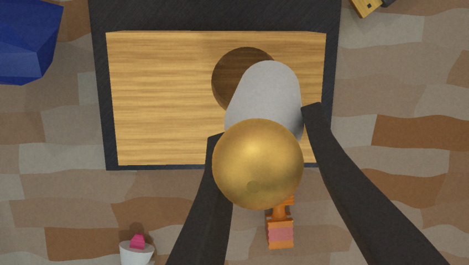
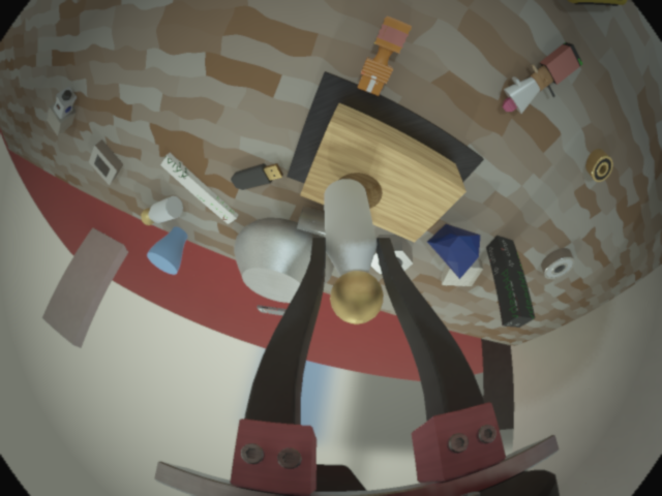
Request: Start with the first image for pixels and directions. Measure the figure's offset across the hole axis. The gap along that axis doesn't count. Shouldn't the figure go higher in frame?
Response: Yes
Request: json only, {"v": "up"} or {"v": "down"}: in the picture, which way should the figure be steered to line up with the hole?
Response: {"v": "up"}
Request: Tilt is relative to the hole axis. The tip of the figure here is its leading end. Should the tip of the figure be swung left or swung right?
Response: It should be swung left.
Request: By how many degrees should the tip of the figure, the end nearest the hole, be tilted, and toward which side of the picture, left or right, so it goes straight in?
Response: 10° to the left
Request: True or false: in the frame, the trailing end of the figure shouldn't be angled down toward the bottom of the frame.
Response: True
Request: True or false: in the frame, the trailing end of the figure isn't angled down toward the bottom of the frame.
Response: False
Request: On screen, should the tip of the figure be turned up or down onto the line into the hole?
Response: down
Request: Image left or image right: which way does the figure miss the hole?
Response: Image right
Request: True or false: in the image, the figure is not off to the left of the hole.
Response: True
